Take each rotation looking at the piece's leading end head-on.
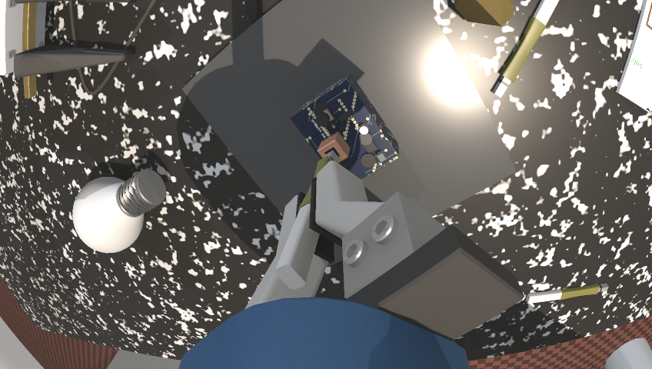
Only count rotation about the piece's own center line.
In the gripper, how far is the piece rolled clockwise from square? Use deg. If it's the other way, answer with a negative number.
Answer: -14
